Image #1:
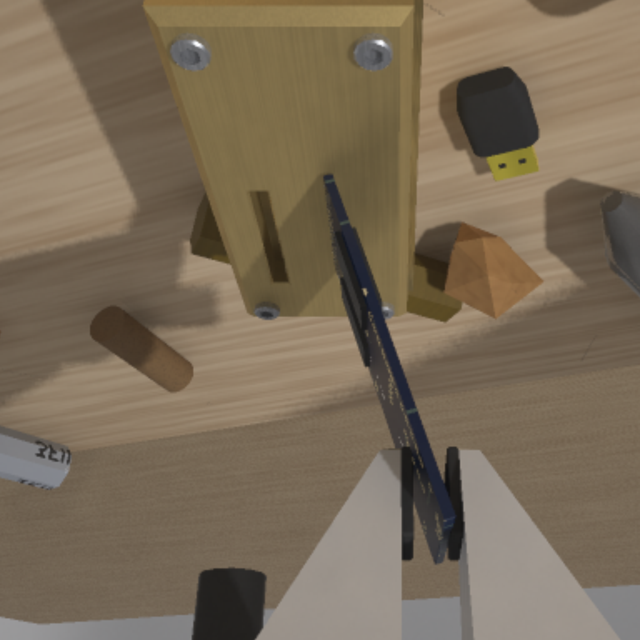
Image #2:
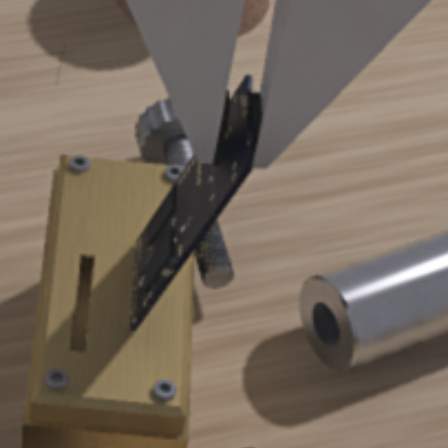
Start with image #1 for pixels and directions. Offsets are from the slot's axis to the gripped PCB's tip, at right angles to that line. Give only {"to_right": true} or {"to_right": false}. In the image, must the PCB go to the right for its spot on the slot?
{"to_right": false}

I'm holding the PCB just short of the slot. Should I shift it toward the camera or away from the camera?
I should shift it away from the camera.

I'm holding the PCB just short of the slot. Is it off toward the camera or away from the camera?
It's off toward the camera.

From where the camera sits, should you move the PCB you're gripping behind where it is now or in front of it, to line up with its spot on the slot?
Behind

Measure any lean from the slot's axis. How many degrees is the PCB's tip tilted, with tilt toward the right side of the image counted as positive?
-18°

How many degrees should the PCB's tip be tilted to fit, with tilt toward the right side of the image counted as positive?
18°
